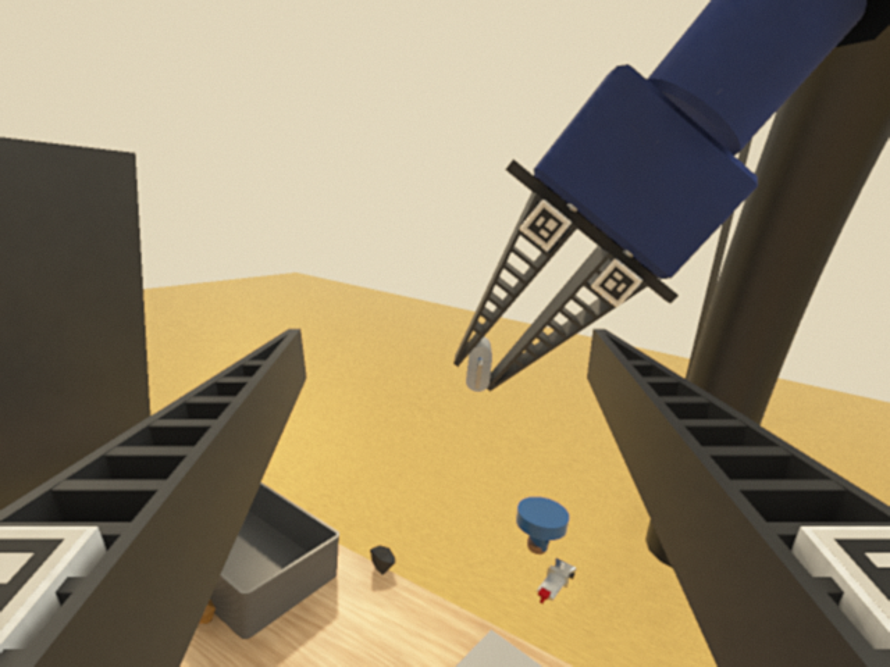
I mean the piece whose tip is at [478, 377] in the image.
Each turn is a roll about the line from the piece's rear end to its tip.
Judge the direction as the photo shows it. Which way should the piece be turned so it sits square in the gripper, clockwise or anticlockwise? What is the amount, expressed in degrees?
32 degrees clockwise
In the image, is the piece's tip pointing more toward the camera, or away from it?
Toward
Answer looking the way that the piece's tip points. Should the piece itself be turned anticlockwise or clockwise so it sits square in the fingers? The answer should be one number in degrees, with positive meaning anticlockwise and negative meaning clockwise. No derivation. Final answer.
32
